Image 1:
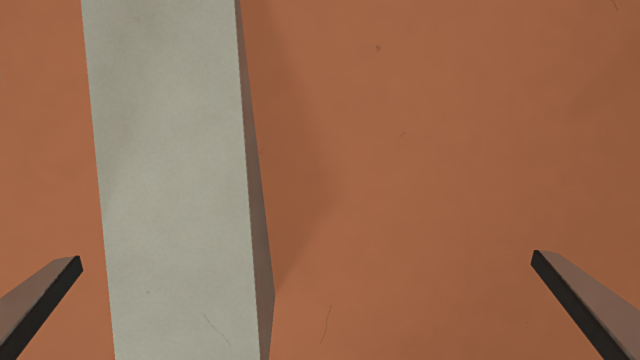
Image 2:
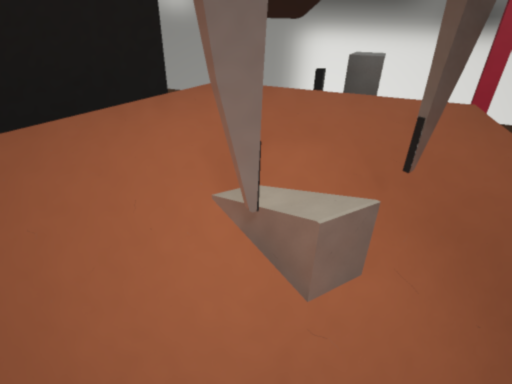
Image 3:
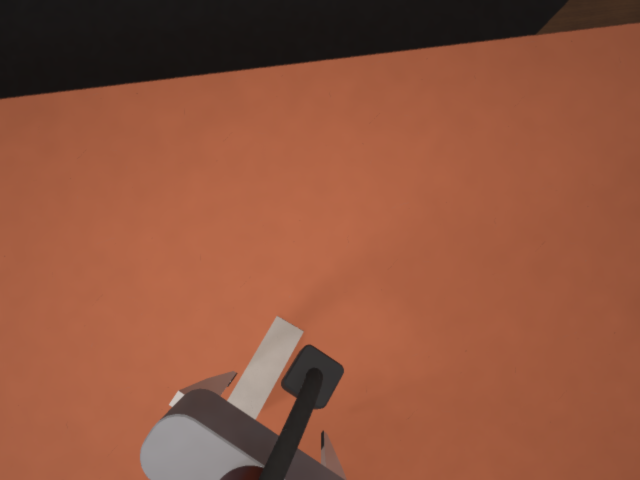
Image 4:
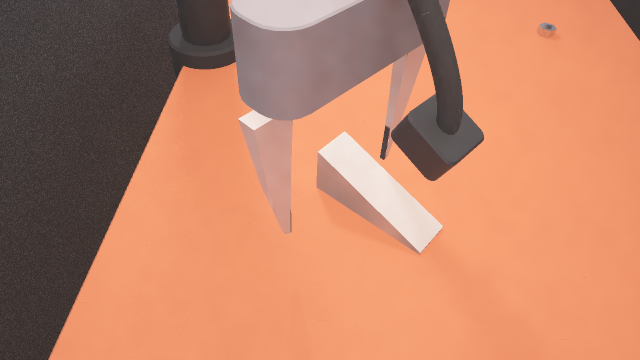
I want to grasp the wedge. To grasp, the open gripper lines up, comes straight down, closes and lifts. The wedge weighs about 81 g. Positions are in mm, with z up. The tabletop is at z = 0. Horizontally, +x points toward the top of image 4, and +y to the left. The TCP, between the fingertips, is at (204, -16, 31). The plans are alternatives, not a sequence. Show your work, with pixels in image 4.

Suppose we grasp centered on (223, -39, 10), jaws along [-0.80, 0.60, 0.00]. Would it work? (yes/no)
Open fingertips: (325, 232) and (396, 158)
Their height above the table: 10 mm
Way in: clear.
The fingers overlap it by 20 mm from their tips.
Width at the pads: 35 mm
Once gripped, the pads press on it head-on.
Weight: about 81 g
Center of mass: (364, 186), 1 mm horizontally from the middle of where it's gripped
The pads can hold that.
Answer: yes

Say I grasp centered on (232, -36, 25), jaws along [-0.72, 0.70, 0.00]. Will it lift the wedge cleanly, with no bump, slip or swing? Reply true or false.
Open fingertips: (316, 206) and (401, 142)
Their height above the table: 25 mm
Way in: clear.
The fingers overlap it by 8 mm from their tips.
Width at the pads: 35 mm
Once gripped, the pads press on it head-on.
Weight: about 81 g
Center of mass: (364, 186), 7 mm horizontally from the middle of where it's gripped
The pads can hold that.
Answer: true

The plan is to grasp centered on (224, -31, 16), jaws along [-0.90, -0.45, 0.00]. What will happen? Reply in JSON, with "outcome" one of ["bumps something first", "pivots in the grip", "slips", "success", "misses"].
Open fingertips: (326, 146) and (389, 233)
Their height above the table: 16 mm
Way in: clear.
The fingers overlap it by 27 mm from their tips.
They meet a corner or a slope.
That's too steep for friction to hold.
Answer: {"outcome": "slips"}

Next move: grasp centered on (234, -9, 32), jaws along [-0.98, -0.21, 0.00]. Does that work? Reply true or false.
Open fingertips: (316, 123) and (345, 213)
Their height above the table: 32 mm
Way in: clear.
The fingers overlap it by 11 mm from their tips.
They meet a corner or a slope.
That's too steep for friction to hold.
Answer: false

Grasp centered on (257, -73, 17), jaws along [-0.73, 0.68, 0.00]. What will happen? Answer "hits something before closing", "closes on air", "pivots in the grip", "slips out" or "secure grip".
Open fingertips: (361, 191) and (433, 131)
Their height above the table: 17 mm
Way in: a finger hits the wedge at (359, 181).
Answer: hits something before closing

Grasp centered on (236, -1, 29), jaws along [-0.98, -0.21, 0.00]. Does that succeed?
Open fingertips: (307, 123) and (335, 214)
Their height above the table: 29 mm
Way in: clear.
The fingers overlap it by 14 mm from their tips.
They meet a corner or a slope.
That's too steep for friction to hold.
Answer: No.

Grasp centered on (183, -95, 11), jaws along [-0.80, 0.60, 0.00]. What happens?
Open fingertips: (401, 276) and (465, 191)
Their height above the table: 11 mm
Way in: clear.
Between the pads: nothing. They close 6 mm short of it.
Answer: The fingers miss it, and close on air.

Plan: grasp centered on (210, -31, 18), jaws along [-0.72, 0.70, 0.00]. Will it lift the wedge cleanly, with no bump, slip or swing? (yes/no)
Open fingertips: (309, 234) and (396, 165)
Their height above the table: 18 mm
Way in: clear.
The fingers overlap it by 11 mm from their tips.
Width at the pads: 34 mm
Once gripped, the pads press on it head-on.
Weight: about 81 g
Center of mass: (364, 186), 4 mm horizontally from the middle of where it's gripped
The pads can hold that.
Answer: yes
